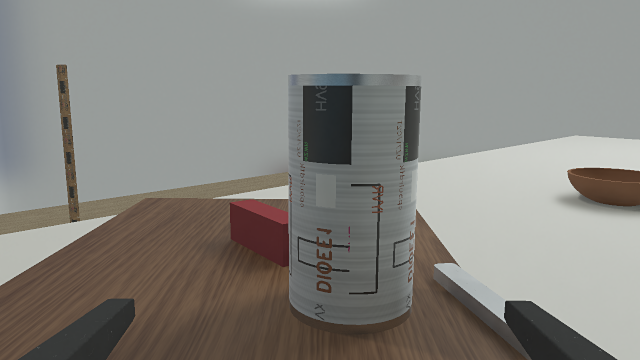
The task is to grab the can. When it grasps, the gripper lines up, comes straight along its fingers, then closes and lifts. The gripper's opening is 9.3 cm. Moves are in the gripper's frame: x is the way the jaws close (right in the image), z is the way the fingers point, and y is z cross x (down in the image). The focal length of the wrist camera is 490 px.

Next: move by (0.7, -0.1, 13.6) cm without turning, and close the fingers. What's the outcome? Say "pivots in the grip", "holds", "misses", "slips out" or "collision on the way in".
holds

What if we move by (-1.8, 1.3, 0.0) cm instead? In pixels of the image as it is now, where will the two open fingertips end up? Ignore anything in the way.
(68, 355) and (431, 356)

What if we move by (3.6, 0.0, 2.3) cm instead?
(284, 274) and (595, 275)

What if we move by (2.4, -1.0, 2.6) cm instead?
(244, 238) and (554, 240)
